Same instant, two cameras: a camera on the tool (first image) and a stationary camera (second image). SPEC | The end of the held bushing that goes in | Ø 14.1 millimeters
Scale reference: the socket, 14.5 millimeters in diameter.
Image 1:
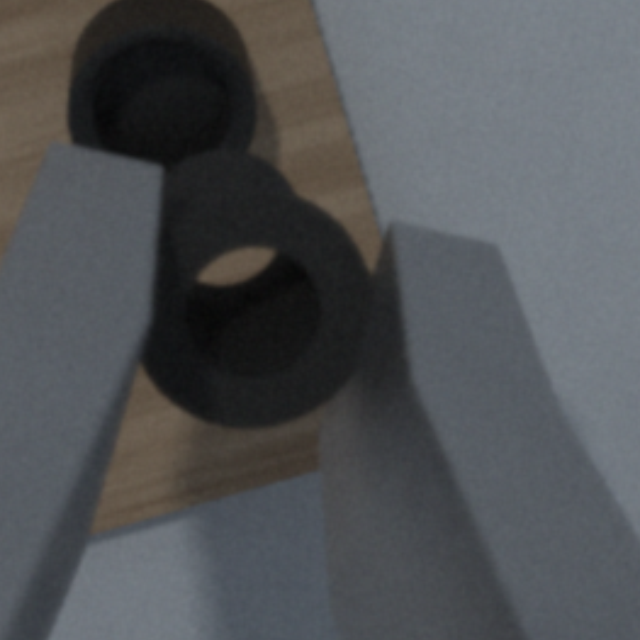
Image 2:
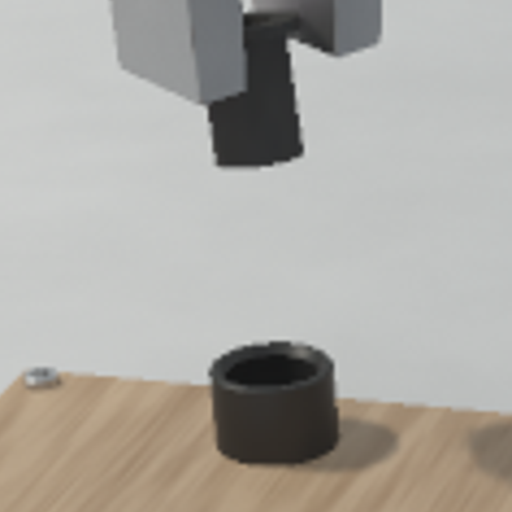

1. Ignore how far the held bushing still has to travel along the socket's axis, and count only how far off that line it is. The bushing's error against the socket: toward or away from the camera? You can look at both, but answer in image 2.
Away
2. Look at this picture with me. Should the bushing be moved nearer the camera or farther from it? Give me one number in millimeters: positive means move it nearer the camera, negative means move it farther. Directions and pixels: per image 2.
+5 mm
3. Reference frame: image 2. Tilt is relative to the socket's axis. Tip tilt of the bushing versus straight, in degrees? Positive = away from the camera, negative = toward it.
-7.4°
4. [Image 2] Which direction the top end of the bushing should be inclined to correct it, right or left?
It should be inclined to the right.
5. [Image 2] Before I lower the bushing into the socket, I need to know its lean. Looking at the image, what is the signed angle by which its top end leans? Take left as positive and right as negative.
3.1°
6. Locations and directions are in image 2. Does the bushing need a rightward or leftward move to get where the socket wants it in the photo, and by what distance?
Leftward, 1 mm
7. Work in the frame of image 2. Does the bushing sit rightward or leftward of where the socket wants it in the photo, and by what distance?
Rightward, 1 mm
